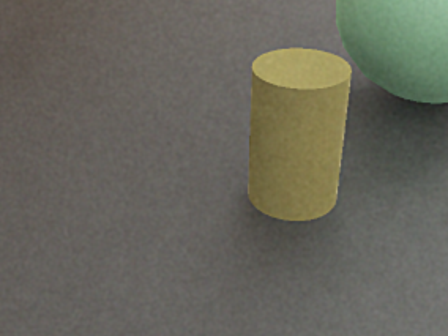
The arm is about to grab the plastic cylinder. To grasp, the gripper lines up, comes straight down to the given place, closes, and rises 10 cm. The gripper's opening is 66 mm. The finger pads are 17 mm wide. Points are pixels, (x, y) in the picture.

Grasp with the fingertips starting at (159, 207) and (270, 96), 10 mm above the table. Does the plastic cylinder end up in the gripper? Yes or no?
No
